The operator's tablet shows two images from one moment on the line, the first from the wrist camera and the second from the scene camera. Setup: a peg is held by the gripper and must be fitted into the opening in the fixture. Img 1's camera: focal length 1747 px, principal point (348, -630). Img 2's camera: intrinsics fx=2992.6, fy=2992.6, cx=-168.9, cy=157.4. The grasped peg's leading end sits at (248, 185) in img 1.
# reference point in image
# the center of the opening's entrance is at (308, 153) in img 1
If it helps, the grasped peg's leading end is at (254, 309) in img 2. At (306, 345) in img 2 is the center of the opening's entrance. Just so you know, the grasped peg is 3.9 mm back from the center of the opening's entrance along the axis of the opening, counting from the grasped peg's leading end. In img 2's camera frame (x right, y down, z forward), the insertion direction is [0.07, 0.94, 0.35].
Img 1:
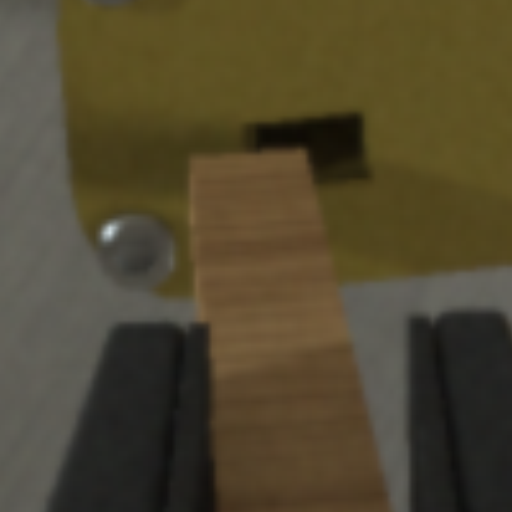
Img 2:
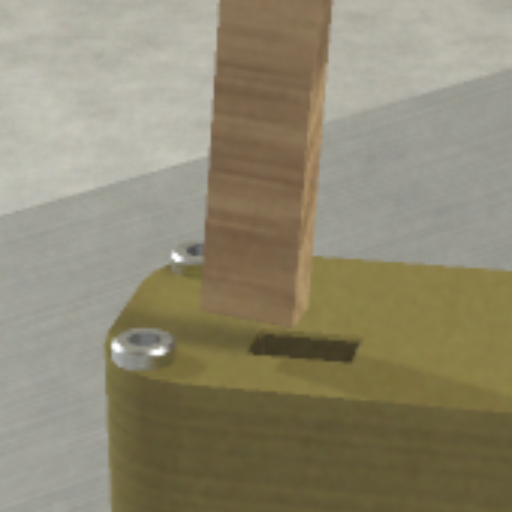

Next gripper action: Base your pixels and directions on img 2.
Tilt the peg's tail end 4.8° left, pivoting on its tip. Twist it 4.3° counterclockwise, as seen from its tail end. Shift the peg 0.53 cm right and 0.06 cm closer to the camera. Then push it straight in.
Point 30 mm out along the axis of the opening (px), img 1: (313, 325)
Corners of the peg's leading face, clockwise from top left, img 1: (189, 157), (305, 149), (306, 214), (190, 222)
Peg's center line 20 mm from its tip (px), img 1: (265, 299)
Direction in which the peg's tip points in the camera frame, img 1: [-0.12, 0.03, 0.99]
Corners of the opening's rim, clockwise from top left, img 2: (264, 330), (360, 338), (349, 361), (251, 352)
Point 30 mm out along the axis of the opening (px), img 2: (302, 74)
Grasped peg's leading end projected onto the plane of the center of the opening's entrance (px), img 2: (254, 343)
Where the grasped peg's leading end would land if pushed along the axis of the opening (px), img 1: (249, 166)
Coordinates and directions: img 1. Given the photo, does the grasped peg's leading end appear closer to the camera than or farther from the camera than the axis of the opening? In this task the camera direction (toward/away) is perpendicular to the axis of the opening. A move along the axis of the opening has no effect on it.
Farther
